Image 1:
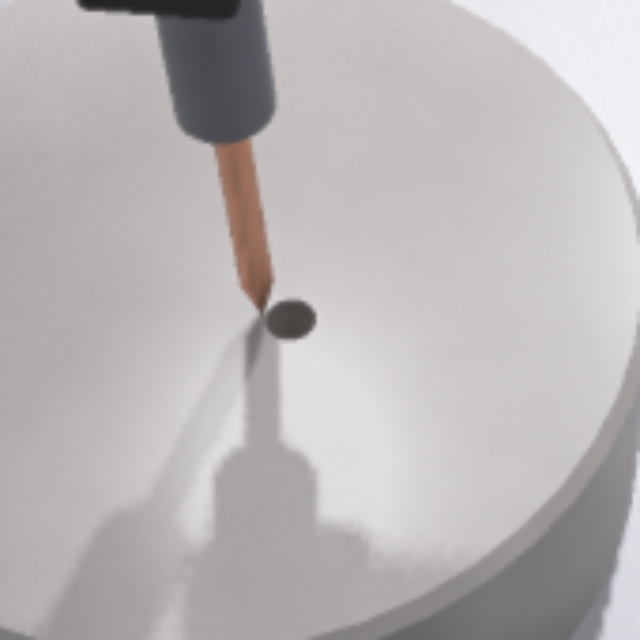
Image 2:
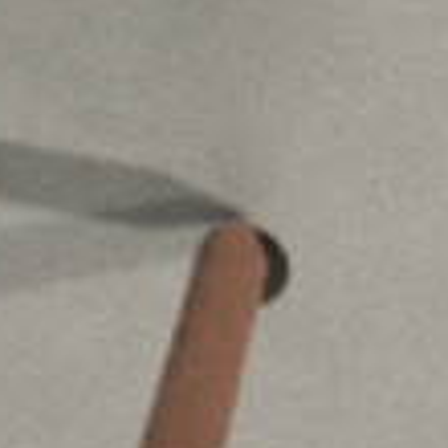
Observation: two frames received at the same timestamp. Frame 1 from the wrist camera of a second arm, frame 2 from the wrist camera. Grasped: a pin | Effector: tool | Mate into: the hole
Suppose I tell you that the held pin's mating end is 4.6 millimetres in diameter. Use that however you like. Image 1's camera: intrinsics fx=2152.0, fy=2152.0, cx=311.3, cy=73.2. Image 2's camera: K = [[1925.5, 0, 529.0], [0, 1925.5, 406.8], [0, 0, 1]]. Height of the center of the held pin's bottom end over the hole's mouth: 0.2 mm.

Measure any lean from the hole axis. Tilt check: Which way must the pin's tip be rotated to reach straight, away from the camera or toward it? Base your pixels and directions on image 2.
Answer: The tip must be rotated 2° toward the camera.

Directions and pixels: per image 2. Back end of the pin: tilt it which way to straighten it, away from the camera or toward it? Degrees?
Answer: Away from the camera, 2°

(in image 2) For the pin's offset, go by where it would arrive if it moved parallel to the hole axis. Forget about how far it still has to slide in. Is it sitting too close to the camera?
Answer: Yes

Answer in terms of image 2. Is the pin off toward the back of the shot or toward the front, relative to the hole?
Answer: Toward the front

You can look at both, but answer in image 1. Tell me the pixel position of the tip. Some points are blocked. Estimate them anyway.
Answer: (262, 312)

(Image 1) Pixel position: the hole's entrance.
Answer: (290, 319)

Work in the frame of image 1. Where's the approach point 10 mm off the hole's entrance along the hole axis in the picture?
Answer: (286, 273)

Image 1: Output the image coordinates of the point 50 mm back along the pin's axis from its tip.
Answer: (216, 52)

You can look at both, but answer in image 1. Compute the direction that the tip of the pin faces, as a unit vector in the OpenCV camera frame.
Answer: [0.09, 0.68, 0.73]

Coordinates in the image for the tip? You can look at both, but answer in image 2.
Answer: (243, 217)

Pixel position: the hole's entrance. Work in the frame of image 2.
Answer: (240, 267)

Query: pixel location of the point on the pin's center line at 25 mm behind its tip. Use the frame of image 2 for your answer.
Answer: (192, 410)

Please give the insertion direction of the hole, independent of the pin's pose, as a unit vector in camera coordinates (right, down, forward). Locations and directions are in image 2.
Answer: [-0.02, -0.55, 0.83]

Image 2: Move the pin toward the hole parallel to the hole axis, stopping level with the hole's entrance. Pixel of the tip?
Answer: (244, 216)

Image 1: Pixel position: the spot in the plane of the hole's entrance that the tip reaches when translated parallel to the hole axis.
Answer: (262, 313)

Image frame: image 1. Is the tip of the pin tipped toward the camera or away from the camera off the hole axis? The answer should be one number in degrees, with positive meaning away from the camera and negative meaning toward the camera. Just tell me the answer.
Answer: 0
